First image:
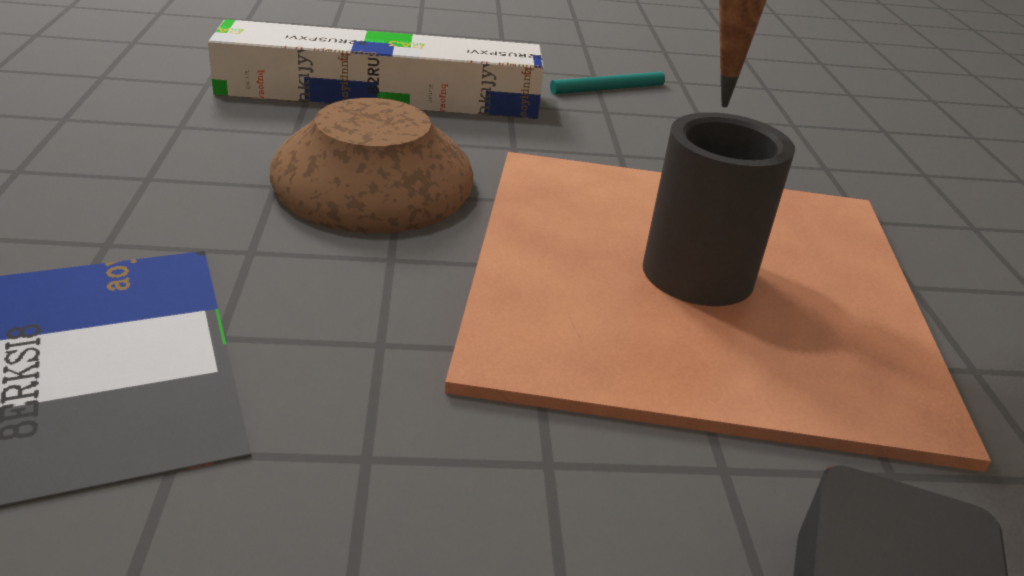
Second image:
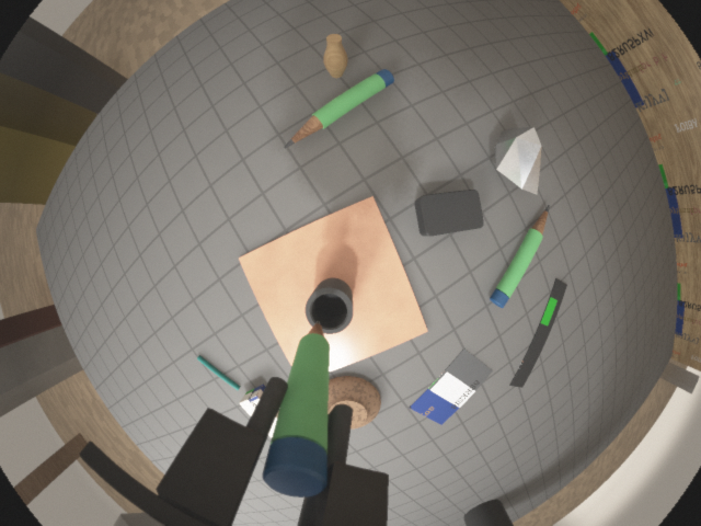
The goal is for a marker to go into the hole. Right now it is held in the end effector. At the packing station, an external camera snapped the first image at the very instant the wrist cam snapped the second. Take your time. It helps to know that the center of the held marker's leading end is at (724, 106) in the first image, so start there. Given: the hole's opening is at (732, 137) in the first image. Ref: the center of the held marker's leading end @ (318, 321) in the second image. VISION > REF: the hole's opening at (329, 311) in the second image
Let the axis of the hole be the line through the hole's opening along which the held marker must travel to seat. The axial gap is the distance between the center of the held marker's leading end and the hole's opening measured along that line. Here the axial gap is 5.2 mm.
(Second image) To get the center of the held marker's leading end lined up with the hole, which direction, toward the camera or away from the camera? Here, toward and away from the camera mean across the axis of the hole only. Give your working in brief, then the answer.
The second image: leading end at (318, 321), hole at (329, 311)
The first image: leading end at (724, 106), hole at (732, 137)
Let g be the gap along the axis, d the offset away from the second image's camera, and s the offset to the right in the second image
s ≈ -4.7 mm
In the second image it looks 8.9 mm out along the axis: 0.29 g + 0.96 d + 0.04 s = 8.9
In the first image it looks 8.0 mm out along the axis: 0.92 g + 0.2 d - 0.33 s = 8.0
Solving: g = 5.3 mm, d = 7.9 mm
So: Toward

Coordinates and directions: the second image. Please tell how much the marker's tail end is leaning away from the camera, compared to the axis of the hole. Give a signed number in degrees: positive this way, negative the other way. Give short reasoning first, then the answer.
If it were straight, the marker would be seen about 20° from end-on
It's seen about 22° from end-on
Its tail end leans 22 - 20 = 2° away from the camera, so its leading end points toward the camera
So: +2

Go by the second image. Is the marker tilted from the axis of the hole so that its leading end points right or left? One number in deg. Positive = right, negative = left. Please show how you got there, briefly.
Leading end at (318, 321)
50 mm back along its center line: (312, 358)
If it were straight, that would be at (306, 353)
The difference has a component of 6.9 px right
At about 2.01 px/mm, that's 6.9 / 2.01 = 3.4 mm
Its tail end leans asin(3.4 / 50) = 4° that way, so its leading end points left
So: -4

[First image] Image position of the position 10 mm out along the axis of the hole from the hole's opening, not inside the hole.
(741, 103)

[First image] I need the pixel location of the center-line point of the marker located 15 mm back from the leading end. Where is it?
(733, 54)

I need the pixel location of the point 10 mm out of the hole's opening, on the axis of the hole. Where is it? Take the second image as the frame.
(327, 315)

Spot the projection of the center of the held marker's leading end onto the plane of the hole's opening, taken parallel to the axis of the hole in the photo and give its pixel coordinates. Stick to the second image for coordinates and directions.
(319, 319)

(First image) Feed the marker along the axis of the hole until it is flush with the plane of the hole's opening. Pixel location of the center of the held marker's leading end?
(720, 123)

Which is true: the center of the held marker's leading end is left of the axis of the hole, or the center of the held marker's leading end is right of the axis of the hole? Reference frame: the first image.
Left

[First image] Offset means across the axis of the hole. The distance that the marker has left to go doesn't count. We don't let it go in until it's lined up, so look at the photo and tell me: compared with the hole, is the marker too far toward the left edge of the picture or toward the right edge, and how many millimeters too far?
Toward the left edge, 4.2 mm

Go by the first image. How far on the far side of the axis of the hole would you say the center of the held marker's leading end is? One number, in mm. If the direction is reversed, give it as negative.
+8.2

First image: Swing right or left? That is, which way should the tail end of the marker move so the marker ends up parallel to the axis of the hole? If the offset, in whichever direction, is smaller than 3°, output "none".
Right

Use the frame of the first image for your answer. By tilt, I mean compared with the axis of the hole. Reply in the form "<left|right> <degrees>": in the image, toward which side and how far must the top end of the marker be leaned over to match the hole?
right 4
